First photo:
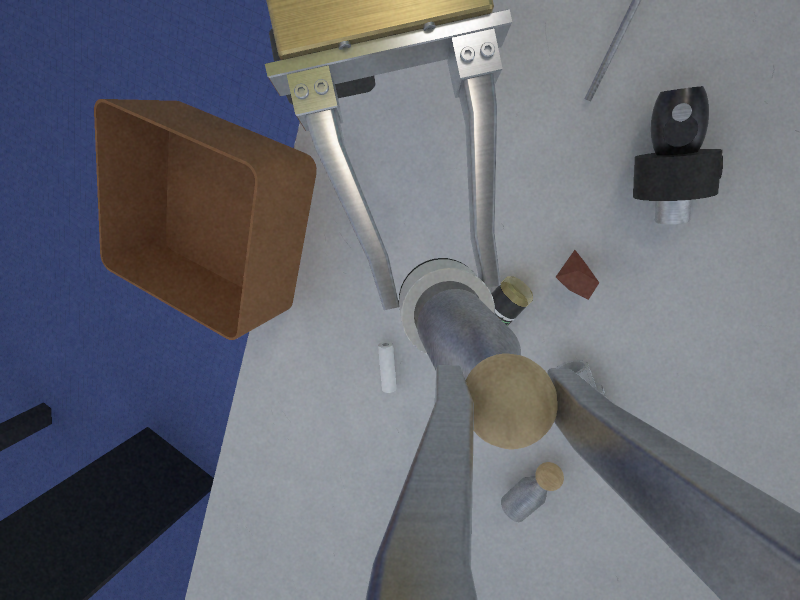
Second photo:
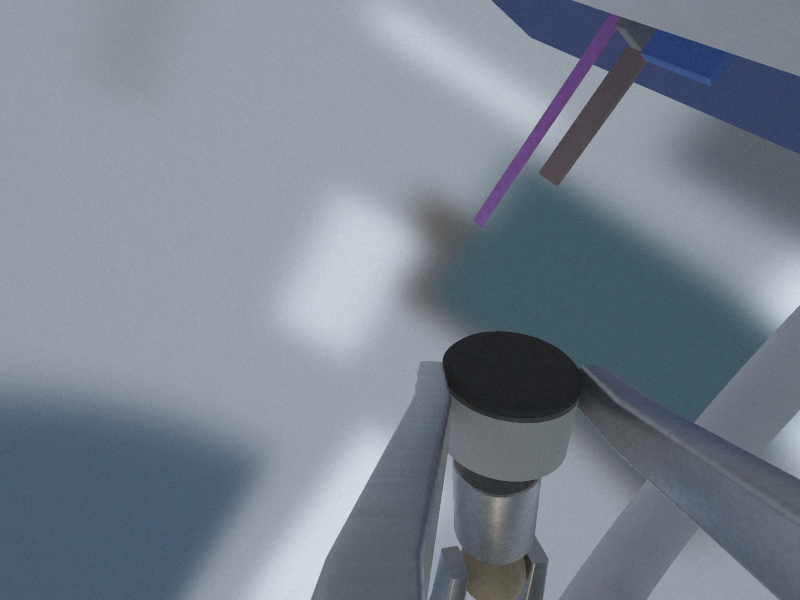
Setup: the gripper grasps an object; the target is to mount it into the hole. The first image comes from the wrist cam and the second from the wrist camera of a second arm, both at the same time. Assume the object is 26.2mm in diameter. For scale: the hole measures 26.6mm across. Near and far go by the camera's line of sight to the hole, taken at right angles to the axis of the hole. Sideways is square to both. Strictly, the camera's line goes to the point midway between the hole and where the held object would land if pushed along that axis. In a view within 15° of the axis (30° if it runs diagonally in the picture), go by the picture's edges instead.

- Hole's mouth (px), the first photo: [448, 314]
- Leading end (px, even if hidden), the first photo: [452, 323]
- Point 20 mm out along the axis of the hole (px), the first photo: [457, 331]
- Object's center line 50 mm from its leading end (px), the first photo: [500, 389]
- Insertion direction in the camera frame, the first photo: [-0.05, -0.26, 0.96]
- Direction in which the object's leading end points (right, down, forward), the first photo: [-0.15, -0.31, 0.94]
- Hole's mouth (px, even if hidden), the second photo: [500, 432]
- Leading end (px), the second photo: [496, 458]
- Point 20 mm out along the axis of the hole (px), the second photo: [493, 483]
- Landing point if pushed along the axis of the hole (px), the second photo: [500, 432]
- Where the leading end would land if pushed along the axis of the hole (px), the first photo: [448, 315]
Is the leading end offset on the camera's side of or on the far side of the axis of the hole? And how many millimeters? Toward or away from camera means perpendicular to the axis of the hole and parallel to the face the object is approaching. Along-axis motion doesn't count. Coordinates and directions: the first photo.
Far side, 0.1 mm
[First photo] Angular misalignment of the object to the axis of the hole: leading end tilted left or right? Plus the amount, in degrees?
Left, 4 degrees
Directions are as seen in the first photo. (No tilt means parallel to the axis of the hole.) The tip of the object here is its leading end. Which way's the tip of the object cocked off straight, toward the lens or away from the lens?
Toward
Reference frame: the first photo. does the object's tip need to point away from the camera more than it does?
yes
